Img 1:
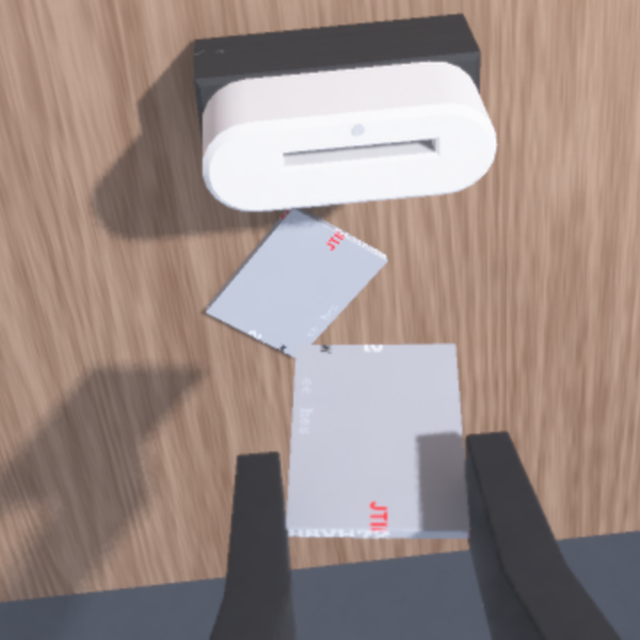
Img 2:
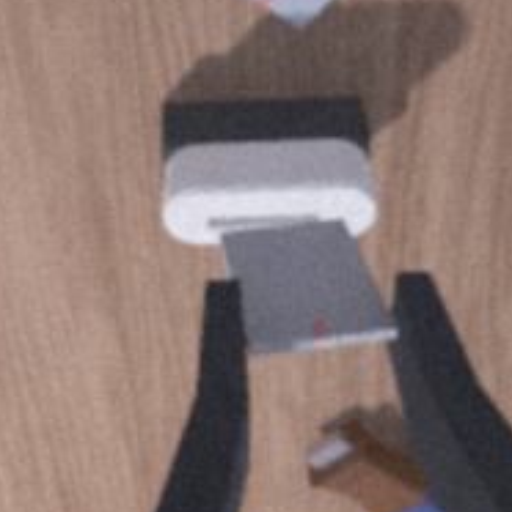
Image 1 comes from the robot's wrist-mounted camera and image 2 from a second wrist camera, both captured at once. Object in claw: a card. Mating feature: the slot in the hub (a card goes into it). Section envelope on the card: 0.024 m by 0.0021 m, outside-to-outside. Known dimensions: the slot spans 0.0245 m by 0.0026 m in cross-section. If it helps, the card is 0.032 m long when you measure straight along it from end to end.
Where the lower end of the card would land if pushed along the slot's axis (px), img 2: (270, 150)

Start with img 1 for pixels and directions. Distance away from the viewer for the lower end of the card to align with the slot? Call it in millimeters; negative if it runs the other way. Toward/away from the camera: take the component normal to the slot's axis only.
-19.7
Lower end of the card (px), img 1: (375, 348)
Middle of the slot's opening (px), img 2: (264, 221)
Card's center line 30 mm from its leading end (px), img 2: (321, 334)
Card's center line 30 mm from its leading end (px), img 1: (377, 520)
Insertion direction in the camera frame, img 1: [-0.03, -0.56, 0.83]
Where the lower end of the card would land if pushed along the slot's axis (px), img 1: (357, 255)
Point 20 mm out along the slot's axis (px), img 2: (272, 288)
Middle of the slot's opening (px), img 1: (359, 154)
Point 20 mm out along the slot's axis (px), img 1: (375, 225)
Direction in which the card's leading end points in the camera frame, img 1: [0.07, -0.68, 0.73]

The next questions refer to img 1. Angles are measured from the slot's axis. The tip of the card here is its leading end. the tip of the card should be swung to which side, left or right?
left

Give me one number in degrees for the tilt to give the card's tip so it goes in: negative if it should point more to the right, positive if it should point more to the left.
+8°
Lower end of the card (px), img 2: (281, 229)
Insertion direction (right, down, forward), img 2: [-0.03, -0.56, 0.83]

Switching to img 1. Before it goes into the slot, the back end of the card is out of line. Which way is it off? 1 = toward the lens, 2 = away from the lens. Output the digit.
2

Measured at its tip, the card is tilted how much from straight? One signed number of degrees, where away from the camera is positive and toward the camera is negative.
-7°

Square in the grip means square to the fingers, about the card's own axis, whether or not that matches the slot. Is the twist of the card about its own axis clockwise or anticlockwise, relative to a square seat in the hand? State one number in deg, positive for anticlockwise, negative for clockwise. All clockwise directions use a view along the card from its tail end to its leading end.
1
